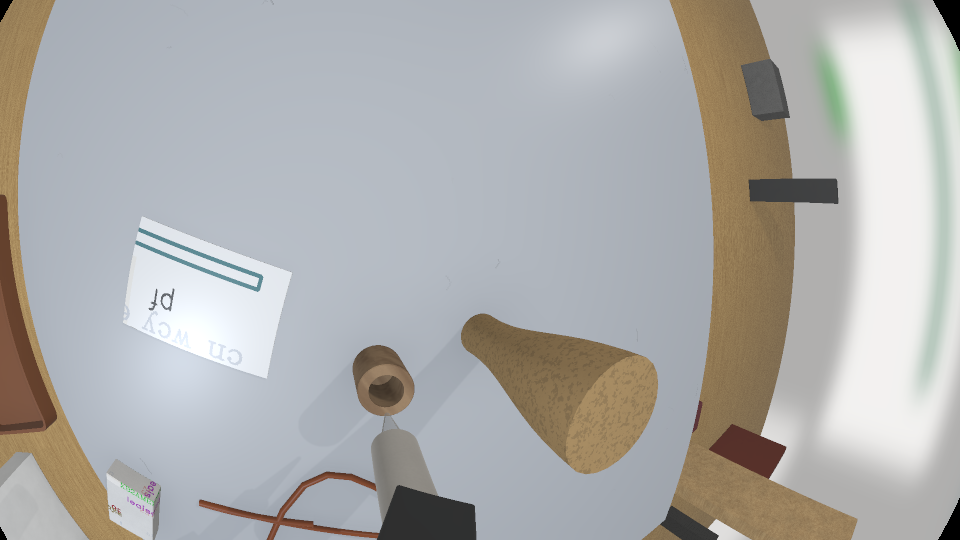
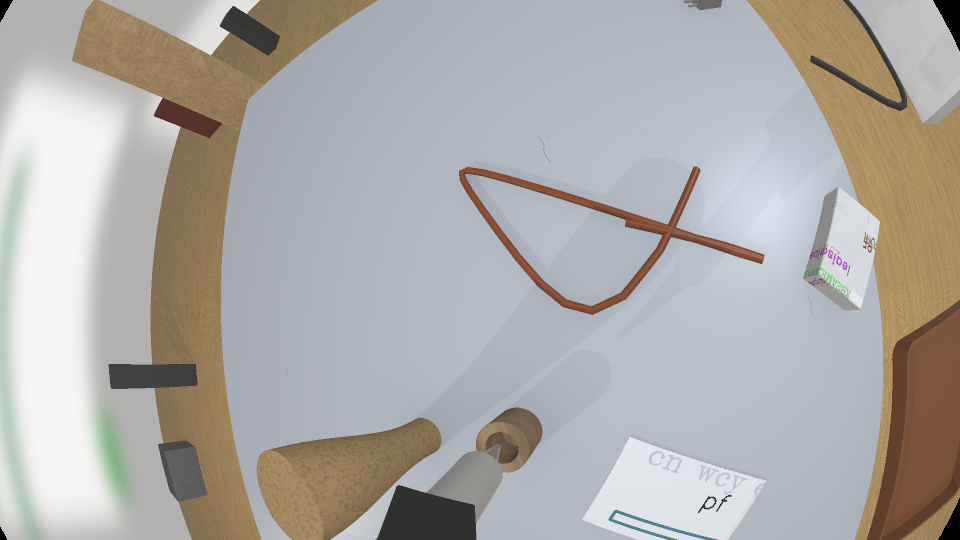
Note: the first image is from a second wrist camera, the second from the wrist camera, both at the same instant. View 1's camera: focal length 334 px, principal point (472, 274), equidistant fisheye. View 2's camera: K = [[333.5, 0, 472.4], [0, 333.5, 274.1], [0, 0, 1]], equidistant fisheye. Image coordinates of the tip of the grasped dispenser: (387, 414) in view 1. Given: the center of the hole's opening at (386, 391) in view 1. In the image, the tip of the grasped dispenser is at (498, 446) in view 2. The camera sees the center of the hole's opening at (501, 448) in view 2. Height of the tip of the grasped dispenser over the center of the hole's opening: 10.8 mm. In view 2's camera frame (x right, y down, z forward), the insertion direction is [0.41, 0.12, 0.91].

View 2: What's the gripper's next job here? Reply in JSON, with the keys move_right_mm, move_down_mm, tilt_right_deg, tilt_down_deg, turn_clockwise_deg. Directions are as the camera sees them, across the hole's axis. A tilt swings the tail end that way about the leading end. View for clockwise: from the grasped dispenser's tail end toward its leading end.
{"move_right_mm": -2.2, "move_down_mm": 5.3, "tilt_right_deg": -5, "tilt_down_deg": -1, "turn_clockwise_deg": 0}
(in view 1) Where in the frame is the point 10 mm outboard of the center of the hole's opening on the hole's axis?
(390, 402)
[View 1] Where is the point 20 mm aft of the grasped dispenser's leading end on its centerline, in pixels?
(393, 441)
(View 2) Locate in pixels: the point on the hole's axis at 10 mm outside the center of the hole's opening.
(493, 456)
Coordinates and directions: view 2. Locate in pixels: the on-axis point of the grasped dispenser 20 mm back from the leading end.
(483, 466)
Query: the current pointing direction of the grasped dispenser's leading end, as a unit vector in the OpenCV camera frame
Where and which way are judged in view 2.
[0.33, 0.10, 0.94]
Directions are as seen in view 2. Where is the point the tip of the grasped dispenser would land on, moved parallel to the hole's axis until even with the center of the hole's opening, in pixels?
(506, 438)
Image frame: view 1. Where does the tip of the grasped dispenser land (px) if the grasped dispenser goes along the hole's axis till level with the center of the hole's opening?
(382, 402)
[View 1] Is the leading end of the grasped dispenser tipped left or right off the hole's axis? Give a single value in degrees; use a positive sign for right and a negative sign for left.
4
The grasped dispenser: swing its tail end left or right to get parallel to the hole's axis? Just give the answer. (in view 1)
right
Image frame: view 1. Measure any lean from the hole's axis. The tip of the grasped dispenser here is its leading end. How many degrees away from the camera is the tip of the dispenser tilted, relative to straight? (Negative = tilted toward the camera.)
2°
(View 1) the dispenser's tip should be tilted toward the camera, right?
yes
